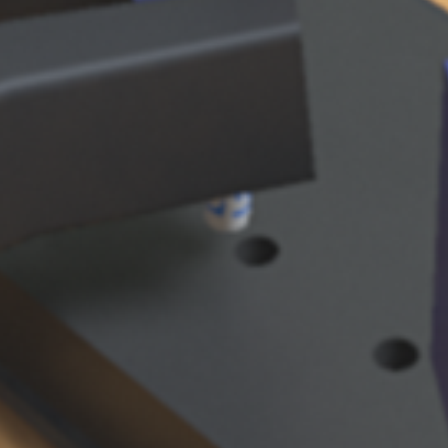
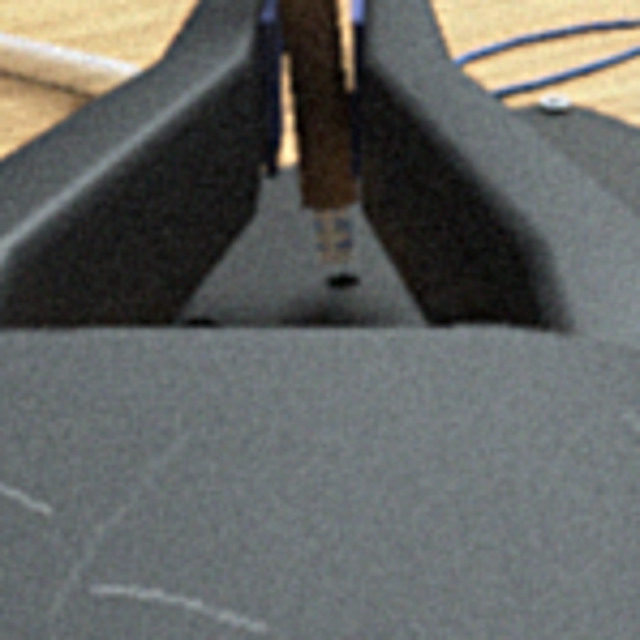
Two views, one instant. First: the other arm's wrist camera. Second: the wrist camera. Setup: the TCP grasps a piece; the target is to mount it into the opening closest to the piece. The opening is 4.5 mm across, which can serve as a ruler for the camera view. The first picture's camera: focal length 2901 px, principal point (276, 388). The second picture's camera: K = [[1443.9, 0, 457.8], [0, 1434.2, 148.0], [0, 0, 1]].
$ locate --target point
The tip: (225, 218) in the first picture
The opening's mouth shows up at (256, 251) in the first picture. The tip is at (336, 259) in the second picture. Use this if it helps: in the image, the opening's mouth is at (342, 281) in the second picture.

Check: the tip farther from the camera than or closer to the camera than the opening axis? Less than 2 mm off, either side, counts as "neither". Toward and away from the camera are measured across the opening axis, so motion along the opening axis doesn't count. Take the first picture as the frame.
neither
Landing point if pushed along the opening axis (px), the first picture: (227, 250)
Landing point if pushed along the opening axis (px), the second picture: (337, 291)
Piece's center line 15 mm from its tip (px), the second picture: (323, 137)
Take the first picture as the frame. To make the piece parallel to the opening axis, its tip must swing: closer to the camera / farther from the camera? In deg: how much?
5° farther
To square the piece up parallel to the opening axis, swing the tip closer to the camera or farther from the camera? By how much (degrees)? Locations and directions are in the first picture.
5° farther
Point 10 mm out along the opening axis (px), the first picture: (252, 175)
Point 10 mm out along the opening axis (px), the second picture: (340, 206)
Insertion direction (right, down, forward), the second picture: [0.00, 0.94, 0.34]
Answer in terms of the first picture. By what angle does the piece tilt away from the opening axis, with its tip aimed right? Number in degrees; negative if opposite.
-9
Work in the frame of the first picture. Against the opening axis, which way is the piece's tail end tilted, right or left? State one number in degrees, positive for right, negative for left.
9
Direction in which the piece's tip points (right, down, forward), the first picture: [-0.11, 0.75, 0.65]
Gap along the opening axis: 4.2 mm
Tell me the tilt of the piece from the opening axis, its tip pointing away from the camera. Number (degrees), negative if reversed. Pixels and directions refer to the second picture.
-9
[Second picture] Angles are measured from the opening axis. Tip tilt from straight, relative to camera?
9° toward the camera.
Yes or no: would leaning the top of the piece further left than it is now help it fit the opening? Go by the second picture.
no
